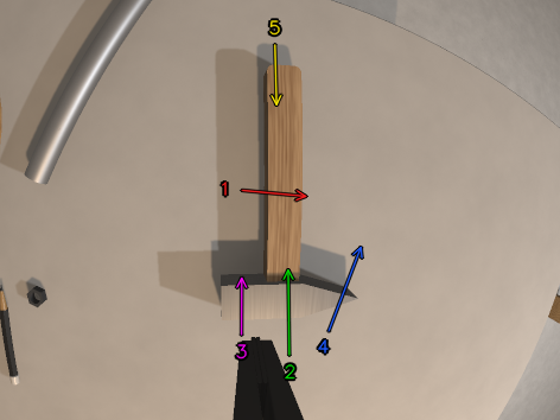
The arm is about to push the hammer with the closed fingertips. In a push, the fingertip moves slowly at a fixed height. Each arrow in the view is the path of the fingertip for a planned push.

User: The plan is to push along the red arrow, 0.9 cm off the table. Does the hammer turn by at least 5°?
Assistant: Yes.
